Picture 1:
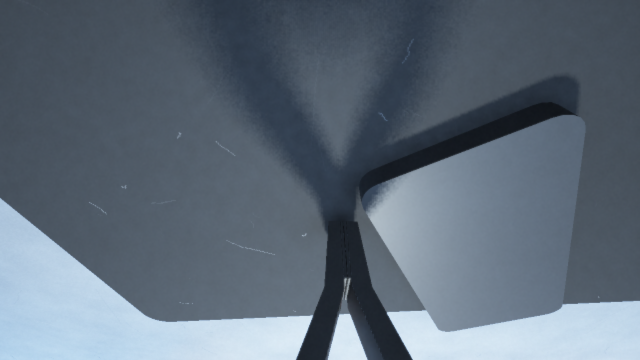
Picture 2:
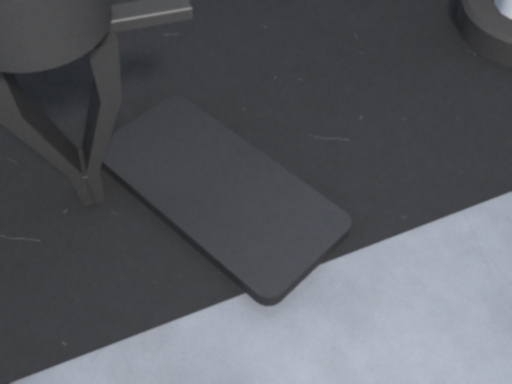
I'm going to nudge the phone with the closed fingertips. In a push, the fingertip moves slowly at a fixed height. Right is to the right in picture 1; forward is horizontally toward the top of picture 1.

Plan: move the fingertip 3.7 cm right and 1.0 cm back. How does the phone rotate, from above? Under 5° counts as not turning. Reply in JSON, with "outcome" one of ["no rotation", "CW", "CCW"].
{"outcome": "CW"}
